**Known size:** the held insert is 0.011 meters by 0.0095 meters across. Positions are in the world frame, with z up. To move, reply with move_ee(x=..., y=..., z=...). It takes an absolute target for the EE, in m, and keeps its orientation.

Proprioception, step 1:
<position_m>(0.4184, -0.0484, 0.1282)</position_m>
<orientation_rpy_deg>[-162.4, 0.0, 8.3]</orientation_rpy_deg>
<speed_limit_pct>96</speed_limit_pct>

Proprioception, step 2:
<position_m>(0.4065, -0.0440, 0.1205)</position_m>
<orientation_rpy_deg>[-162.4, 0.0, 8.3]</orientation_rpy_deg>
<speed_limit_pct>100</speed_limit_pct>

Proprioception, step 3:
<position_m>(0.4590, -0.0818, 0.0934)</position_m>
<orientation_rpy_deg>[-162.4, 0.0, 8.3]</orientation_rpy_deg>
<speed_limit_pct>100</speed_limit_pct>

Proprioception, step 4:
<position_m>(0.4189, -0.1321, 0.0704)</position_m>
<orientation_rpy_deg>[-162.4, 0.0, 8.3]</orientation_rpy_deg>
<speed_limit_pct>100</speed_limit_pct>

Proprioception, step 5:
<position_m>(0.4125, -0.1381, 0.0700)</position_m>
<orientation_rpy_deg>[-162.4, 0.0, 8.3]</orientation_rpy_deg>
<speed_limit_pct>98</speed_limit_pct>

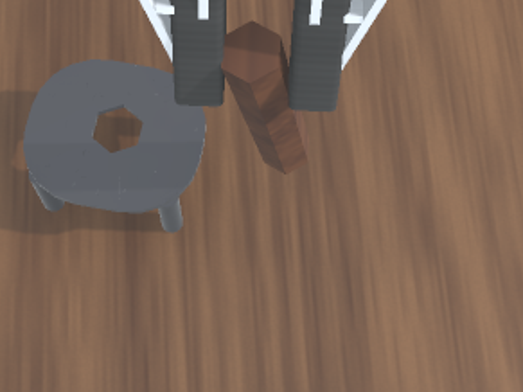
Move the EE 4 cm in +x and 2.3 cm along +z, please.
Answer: move_ee(x=0.4525, y=-0.1381, z=0.0930)
